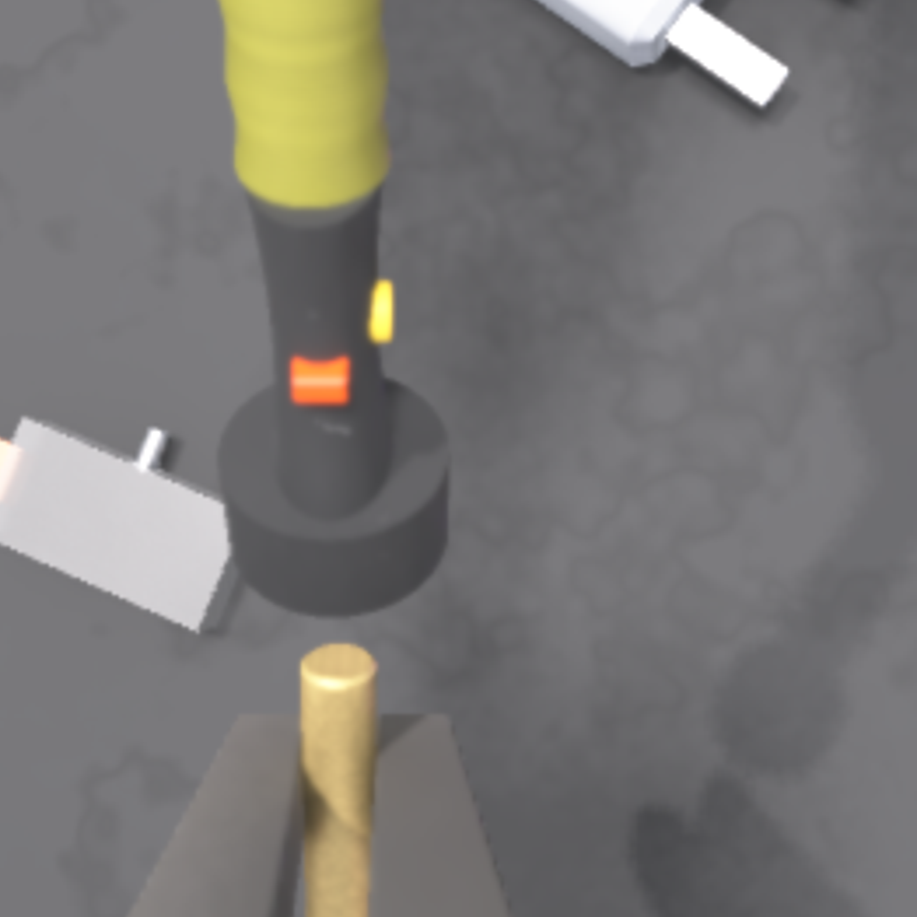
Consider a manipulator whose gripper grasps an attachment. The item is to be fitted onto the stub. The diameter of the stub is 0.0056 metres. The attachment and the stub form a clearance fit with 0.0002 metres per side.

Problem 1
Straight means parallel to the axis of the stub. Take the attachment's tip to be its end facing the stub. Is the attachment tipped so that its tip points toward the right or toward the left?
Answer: Its tip points toward the right.
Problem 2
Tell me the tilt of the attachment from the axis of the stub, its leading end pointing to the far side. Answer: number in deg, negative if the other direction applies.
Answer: 21.6
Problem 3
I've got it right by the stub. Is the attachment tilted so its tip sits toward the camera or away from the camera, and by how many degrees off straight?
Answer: Tip away from the camera, 21.6°
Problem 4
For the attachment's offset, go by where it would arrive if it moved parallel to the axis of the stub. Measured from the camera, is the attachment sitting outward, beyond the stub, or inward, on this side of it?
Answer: Inward
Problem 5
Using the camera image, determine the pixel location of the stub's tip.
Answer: (338, 661)
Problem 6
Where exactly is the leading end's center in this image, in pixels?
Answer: (339, 532)
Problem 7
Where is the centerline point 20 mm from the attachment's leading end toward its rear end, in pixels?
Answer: (323, 311)
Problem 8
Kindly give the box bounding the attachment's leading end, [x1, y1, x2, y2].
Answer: [229, 452, 447, 620]
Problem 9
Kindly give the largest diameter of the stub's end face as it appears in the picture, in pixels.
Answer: 76
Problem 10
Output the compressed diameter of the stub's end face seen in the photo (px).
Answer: 42
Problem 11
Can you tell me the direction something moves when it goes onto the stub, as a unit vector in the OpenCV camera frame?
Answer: [-0.02, 0.91, 0.40]
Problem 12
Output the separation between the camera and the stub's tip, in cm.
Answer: 12.1 cm
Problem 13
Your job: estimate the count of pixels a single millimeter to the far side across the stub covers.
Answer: 7.6
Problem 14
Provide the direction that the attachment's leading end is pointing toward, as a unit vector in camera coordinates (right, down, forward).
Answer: [-0.01, 0.70, 0.71]
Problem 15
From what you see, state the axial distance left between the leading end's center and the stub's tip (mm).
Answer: 13.5
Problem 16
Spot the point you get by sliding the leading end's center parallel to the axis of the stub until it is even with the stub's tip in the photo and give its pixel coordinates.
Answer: (341, 701)
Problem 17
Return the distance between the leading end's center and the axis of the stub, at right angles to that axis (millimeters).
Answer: 5.0
